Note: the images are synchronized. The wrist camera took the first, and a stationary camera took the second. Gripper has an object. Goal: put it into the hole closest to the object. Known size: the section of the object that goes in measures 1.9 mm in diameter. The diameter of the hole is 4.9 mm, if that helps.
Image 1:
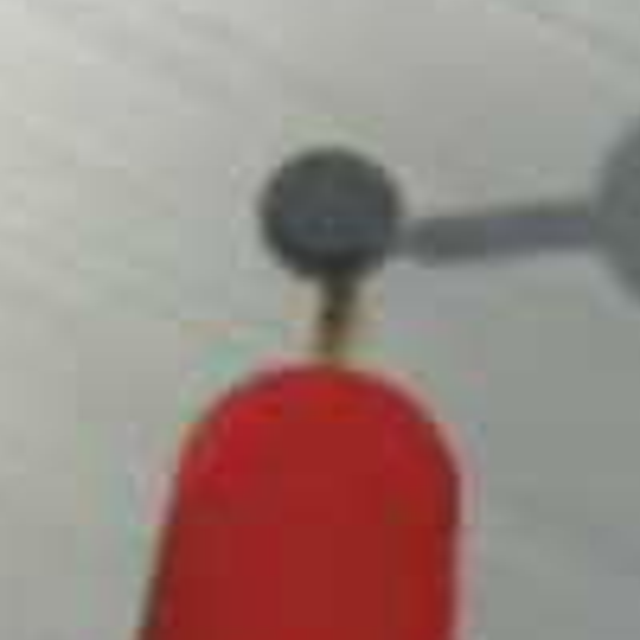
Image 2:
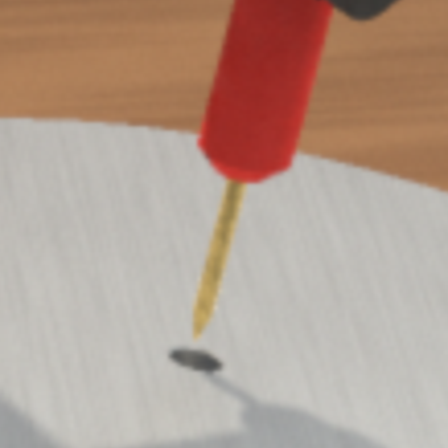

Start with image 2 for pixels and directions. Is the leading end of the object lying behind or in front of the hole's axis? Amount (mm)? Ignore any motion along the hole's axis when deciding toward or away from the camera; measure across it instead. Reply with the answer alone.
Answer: 1.2 mm in front
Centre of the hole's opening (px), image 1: (331, 219)
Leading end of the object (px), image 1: (346, 273)
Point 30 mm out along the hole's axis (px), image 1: (277, 579)
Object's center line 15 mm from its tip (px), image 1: (323, 440)
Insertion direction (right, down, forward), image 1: [-0.02, -0.33, 0.94]
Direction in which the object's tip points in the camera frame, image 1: [-0.02, -0.33, 0.94]
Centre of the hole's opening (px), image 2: (196, 358)
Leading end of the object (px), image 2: (195, 340)
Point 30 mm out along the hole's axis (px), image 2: (273, 67)
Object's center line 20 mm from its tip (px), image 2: (246, 146)
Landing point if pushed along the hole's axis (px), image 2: (189, 362)
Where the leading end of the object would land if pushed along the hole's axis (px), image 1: (349, 250)
